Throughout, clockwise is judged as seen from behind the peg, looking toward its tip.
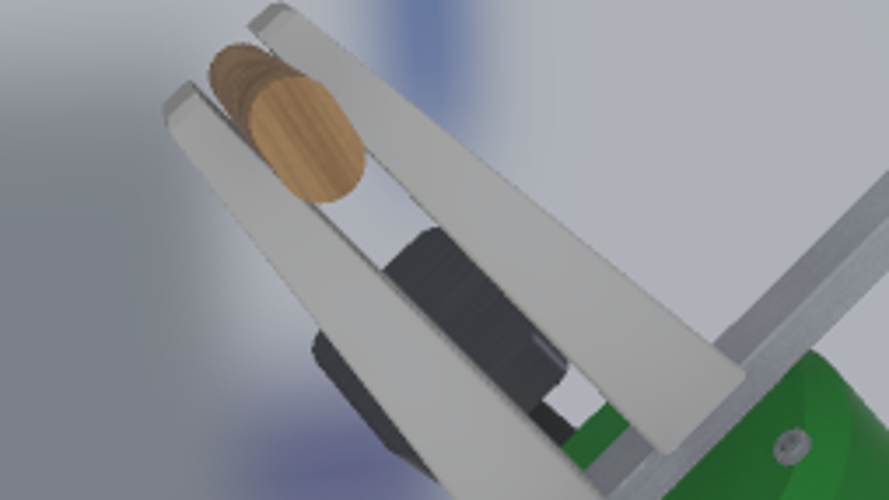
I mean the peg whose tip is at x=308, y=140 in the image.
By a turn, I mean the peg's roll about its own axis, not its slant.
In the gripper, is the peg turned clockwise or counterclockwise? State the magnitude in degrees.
counterclockwise, 10.6 degrees

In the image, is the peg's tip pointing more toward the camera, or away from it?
toward

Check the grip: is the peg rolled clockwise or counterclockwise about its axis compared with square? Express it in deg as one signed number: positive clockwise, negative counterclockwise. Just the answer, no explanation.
-10.6
